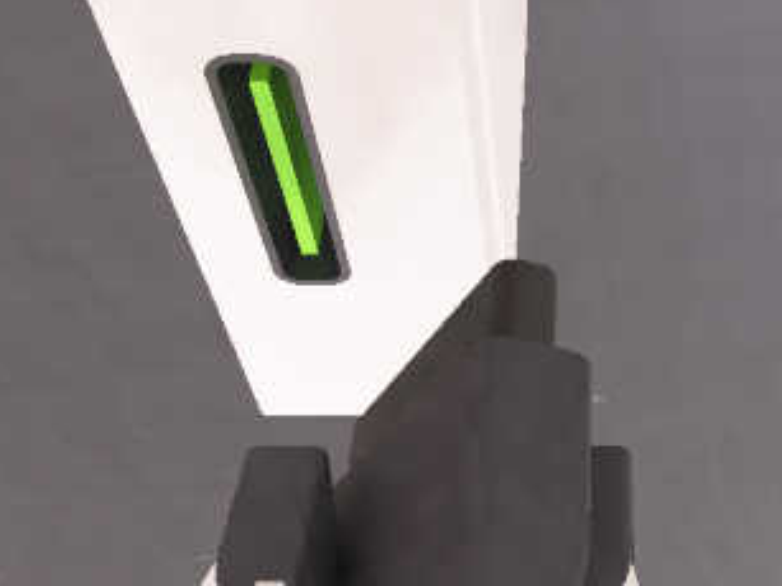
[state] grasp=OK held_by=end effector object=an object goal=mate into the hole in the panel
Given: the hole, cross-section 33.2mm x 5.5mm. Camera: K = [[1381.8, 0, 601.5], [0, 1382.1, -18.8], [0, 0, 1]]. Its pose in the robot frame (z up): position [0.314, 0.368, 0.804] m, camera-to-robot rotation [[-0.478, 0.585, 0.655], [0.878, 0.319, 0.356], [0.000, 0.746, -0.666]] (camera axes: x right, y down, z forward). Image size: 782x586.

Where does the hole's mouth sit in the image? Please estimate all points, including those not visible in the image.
(284, 182)
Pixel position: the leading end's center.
(446, 355)
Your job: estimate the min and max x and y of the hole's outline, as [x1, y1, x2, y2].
[219, 61, 338, 280]
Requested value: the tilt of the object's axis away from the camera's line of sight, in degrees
63°
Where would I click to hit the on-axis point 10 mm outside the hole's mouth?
(265, 286)
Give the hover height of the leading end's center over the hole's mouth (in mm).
15.1 mm
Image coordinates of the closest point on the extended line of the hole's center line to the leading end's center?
(255, 344)
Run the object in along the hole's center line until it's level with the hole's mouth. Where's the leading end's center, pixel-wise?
(459, 193)
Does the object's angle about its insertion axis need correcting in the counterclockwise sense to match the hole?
Yes.
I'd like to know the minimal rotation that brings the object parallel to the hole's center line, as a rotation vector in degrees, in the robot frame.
[0, 0, 0]
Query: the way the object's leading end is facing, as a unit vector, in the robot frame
[0.00, 0.00, -1.00]
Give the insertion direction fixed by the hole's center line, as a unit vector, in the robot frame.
[0.00, 0.00, -1.00]
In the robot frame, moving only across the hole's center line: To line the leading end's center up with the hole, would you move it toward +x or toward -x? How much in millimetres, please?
+x, 5.5 mm
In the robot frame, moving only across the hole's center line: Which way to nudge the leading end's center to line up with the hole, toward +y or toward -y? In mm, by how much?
-y, 13.9 mm
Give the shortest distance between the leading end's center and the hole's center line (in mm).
15.0 mm
